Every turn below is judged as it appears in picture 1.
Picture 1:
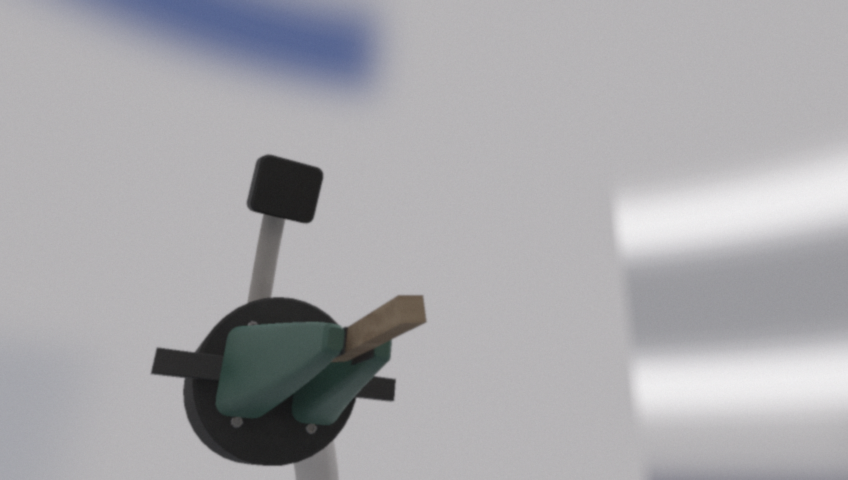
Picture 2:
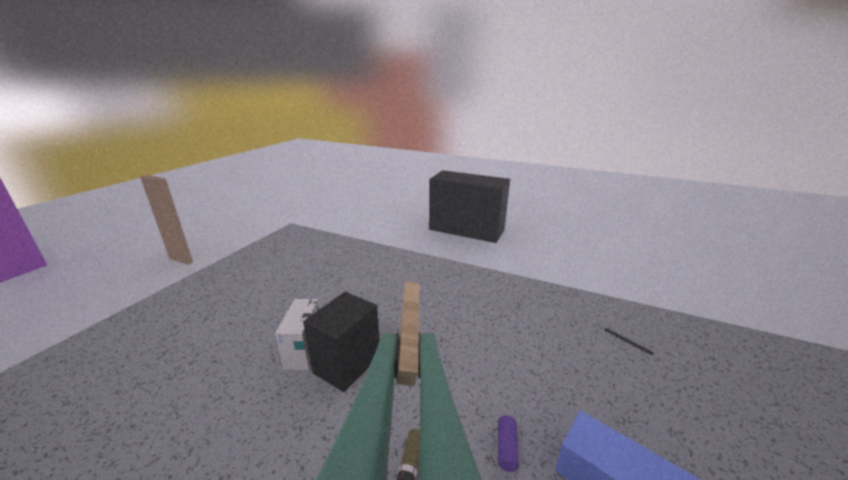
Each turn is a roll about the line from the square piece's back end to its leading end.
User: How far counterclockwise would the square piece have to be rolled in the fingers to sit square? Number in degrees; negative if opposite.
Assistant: -11
